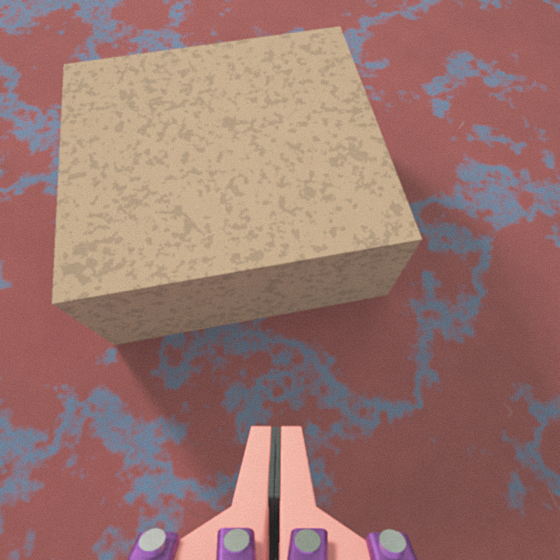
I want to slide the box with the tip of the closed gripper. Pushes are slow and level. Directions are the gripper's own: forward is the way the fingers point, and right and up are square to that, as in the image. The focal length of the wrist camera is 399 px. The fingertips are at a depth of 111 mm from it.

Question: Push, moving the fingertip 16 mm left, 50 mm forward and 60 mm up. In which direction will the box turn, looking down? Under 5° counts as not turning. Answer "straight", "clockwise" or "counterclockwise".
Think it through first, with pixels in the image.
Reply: The push goes from [276, 462] to [233, 222].
In the image, it goes mostly up.
The center of mass is at [229, 182]. Projected to the push's height, it's at [225, 163].
The push's line passes through the center of mass.
Pushing up, through the center of mass, slides it with almost no turn.
Answer: straight

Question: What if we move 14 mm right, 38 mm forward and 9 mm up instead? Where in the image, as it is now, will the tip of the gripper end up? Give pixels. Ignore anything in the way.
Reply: [316, 366]

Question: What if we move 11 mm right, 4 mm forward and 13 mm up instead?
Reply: [314, 414]

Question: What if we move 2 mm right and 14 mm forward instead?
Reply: [282, 431]

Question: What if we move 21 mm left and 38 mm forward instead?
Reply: [221, 389]
